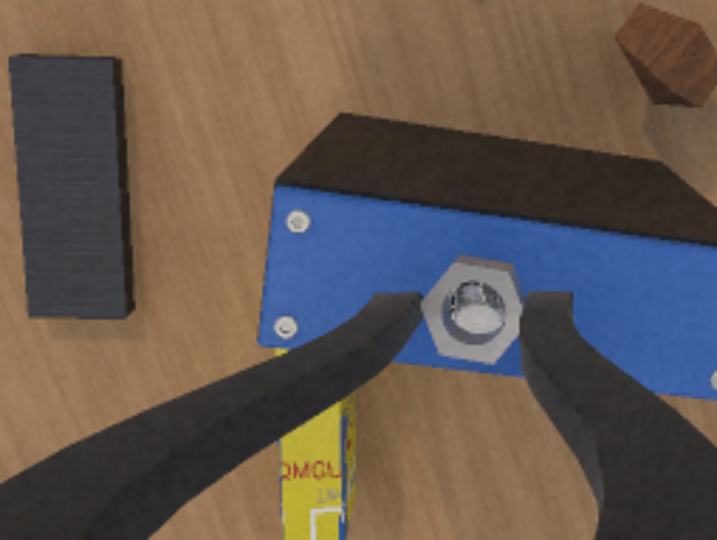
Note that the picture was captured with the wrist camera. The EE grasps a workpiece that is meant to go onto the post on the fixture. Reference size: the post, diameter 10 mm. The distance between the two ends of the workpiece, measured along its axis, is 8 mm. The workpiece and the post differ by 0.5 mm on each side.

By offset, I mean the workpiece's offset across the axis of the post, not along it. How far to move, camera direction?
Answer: 8 mm away from the camera.

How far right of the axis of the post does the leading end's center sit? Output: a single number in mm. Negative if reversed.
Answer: 1

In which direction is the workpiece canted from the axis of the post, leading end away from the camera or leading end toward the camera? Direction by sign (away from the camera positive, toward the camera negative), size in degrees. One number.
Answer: 6

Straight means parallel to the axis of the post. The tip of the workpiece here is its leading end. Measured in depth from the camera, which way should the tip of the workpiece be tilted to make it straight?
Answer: Toward the camera

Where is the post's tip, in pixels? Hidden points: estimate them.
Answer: (478, 327)

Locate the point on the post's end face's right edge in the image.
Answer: (503, 326)

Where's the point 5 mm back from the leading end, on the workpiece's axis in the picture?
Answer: (476, 309)

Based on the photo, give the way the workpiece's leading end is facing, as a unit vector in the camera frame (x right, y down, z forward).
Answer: [0.02, -0.13, 0.99]

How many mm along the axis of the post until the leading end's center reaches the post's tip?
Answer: 11 mm

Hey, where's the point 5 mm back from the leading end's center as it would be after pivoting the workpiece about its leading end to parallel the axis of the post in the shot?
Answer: (480, 311)

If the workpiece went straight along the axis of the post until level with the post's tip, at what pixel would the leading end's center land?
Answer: (478, 285)
